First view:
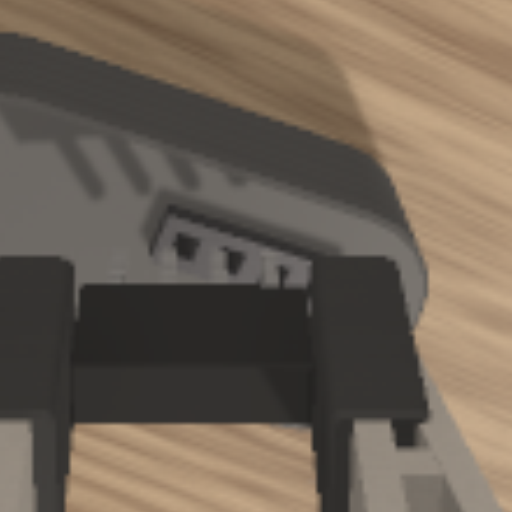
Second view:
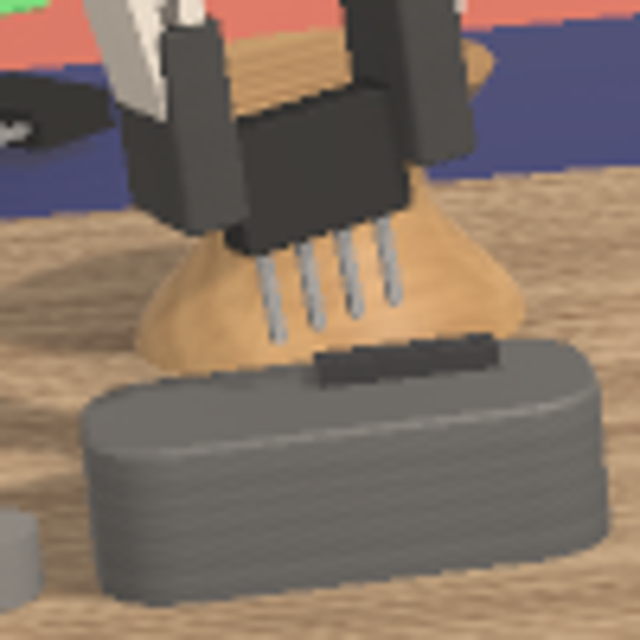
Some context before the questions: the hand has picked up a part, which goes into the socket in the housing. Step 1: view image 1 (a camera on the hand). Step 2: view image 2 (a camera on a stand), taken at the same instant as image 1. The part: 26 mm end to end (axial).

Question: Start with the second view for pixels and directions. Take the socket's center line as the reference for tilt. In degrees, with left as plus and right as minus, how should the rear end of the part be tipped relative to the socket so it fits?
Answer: -5°
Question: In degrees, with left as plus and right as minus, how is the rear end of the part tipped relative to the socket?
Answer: +5°
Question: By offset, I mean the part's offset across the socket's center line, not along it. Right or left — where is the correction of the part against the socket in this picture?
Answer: Right
